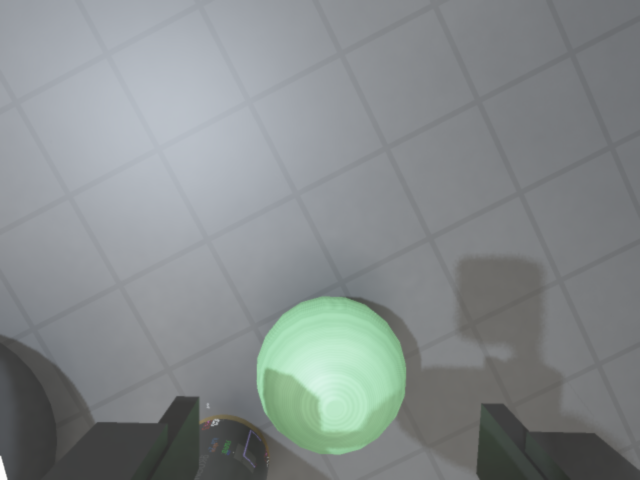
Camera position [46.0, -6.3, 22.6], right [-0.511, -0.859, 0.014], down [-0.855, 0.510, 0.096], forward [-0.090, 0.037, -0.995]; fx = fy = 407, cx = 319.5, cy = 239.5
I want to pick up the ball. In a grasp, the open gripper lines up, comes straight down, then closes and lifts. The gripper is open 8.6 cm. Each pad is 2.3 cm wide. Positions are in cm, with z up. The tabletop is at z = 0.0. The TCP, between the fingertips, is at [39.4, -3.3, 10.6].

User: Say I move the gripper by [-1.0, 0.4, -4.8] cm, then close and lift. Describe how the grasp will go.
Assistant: It slips out of the fingers as they lift.

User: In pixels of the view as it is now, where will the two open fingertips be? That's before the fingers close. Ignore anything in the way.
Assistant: [236, 391] and [436, 396]

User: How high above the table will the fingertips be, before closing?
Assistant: 5.8 cm

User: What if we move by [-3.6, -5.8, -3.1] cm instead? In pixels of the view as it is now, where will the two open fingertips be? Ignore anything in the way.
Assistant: [399, 387] and [617, 393]

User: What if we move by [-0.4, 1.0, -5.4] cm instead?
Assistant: [220, 378] and [413, 383]

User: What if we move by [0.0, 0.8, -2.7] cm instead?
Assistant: [202, 400] and [430, 405]
